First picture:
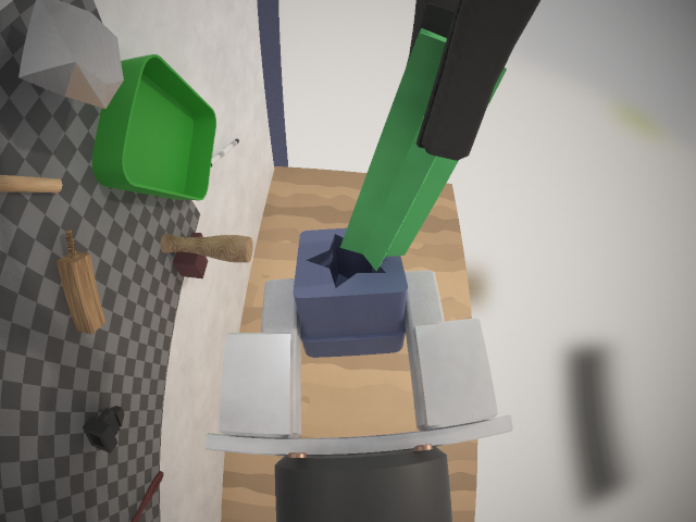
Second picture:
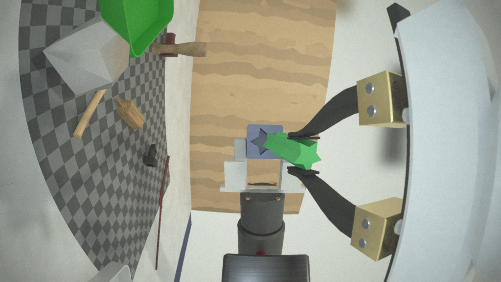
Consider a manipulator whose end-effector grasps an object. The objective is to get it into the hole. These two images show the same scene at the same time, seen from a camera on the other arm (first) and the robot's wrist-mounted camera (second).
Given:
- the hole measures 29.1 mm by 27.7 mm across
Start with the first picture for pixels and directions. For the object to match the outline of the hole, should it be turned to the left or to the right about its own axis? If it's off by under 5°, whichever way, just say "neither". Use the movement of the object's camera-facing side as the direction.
left
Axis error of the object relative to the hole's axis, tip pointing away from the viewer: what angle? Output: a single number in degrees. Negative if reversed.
8
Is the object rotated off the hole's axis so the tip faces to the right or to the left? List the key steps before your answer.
Tip at x=372, y=243
30 mm back along its center line: x=403, y=174
If it were straight, that would be at x=371, y=163
The difference has a component of 30.6 px to the right
At about 3.45 px/mm, that's 30.6 / 3.45 = 8.9 mm
Its tail end leans asin(8.9 / 30) = 17° that way, so its tip points to the left
Final answer: left
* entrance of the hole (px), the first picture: x=348, y=257
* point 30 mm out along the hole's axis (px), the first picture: x=343, y=182
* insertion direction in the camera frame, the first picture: [0.05, 0.74, 0.67]
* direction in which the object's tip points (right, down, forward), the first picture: [-0.25, 0.62, 0.75]
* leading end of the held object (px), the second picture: x=273, y=141
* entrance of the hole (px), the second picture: x=264, y=141
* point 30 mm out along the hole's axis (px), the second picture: x=266, y=141
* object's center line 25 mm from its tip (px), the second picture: x=283, y=145
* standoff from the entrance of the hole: 5.6 mm
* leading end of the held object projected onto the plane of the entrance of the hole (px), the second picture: x=272, y=141
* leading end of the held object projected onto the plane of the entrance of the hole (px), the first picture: x=372, y=255
